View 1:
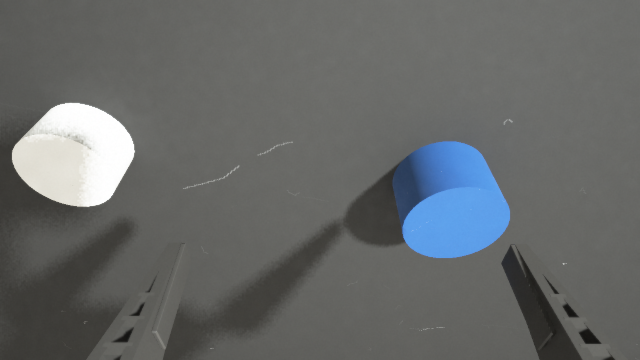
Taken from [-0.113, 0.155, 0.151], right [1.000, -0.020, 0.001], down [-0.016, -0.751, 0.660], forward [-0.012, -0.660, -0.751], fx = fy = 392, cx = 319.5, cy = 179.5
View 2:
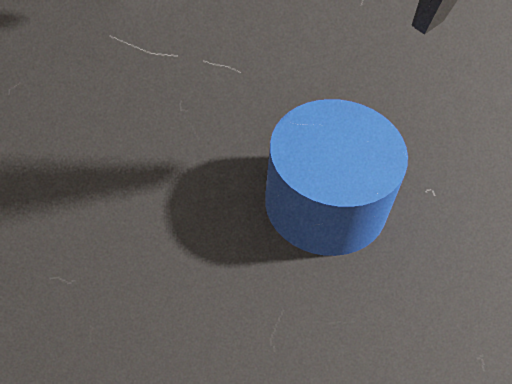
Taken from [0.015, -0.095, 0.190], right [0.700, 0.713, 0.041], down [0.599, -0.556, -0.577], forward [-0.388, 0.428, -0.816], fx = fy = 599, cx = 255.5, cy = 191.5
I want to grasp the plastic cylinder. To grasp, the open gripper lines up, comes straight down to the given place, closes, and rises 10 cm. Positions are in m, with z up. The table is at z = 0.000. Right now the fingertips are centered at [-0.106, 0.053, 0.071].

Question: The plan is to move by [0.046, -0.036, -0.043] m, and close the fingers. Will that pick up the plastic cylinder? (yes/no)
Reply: yes

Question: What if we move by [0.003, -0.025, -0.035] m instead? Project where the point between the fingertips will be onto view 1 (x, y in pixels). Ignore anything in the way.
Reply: [349, 225]

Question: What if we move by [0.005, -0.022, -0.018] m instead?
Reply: [357, 249]
